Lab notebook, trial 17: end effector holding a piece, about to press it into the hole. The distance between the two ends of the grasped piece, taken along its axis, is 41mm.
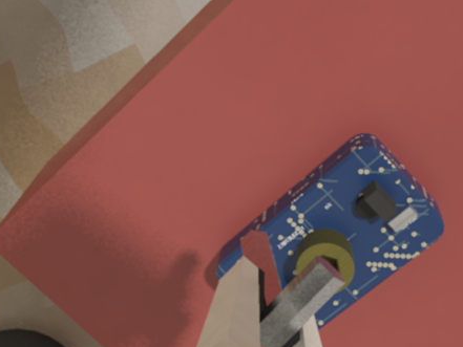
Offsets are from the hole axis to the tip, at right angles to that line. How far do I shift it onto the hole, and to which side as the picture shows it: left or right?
15.0 mm to the right
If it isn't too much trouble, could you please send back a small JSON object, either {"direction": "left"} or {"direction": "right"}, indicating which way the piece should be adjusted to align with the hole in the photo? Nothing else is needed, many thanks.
{"direction": "right"}
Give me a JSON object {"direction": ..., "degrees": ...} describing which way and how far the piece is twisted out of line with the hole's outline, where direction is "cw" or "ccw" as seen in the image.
{"direction": "ccw", "degrees": 5}
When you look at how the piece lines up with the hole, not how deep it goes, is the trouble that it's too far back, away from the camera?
No
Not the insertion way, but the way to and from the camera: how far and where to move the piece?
19.5 mm farther from the camera
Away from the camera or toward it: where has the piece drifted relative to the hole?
Toward it
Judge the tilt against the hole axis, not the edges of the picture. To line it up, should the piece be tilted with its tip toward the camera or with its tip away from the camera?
Tilt it 4° with its tip toward the camera.
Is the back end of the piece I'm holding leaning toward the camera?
Yes.
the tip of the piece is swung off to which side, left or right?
left
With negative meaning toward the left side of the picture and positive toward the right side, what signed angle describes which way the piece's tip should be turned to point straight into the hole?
+7°
